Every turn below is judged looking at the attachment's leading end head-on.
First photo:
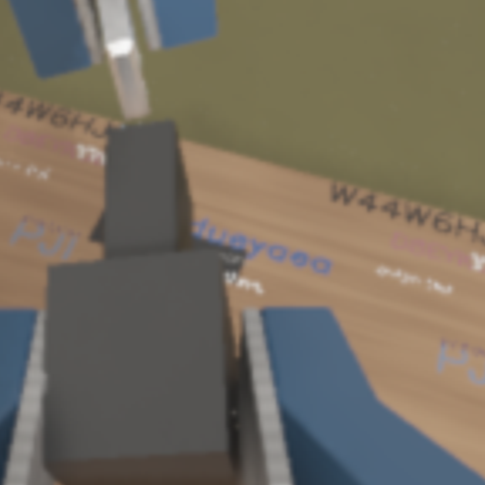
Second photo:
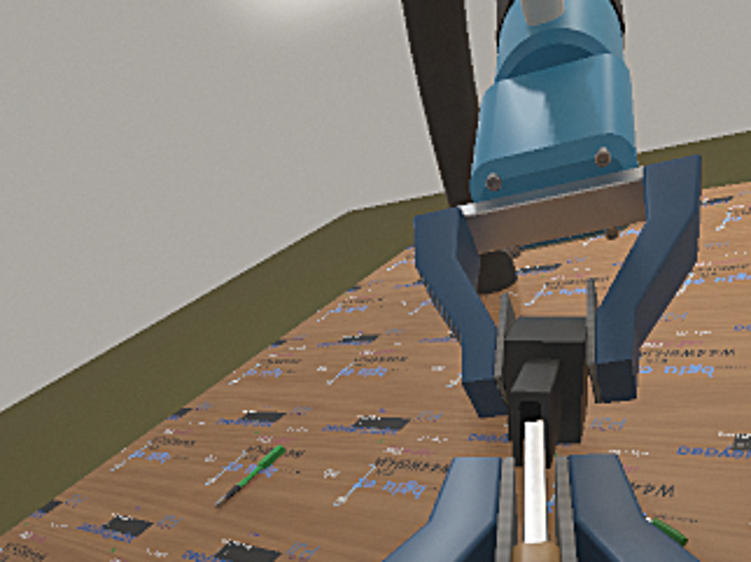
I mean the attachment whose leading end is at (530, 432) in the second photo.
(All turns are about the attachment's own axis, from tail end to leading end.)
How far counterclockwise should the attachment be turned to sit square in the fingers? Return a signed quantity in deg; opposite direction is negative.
+10
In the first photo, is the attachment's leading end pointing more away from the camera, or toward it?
away
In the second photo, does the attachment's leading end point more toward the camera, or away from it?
toward
